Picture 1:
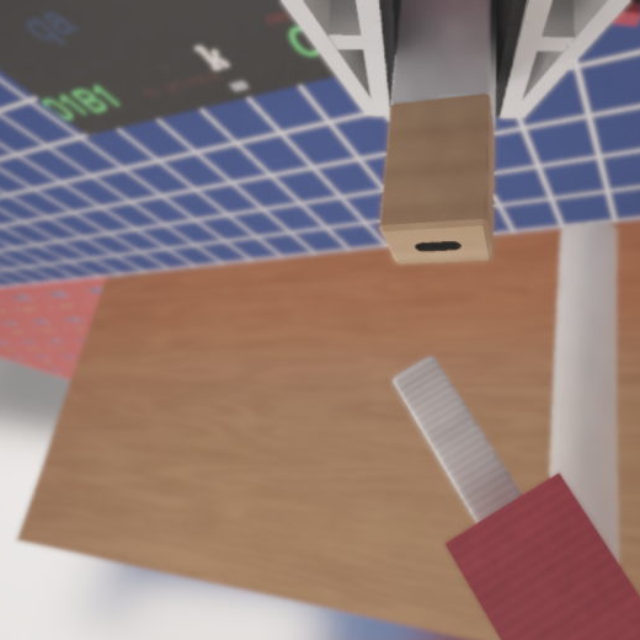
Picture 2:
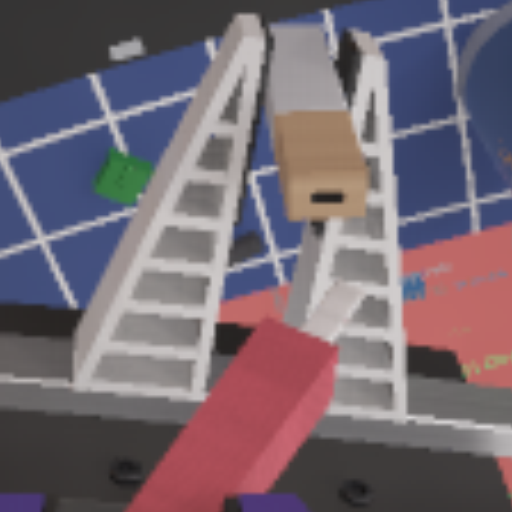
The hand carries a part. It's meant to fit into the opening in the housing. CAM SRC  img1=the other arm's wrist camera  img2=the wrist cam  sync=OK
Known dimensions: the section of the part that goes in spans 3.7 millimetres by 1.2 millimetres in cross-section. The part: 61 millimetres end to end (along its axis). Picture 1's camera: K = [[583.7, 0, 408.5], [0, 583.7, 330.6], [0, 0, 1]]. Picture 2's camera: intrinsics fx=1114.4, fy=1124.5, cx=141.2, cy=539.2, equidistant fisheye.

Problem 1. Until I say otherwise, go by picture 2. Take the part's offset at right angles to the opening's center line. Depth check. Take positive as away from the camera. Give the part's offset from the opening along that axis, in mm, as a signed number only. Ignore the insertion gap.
+3
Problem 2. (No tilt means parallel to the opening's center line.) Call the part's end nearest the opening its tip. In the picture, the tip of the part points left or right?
right
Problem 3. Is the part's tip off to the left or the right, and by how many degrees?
The right, 32.7°
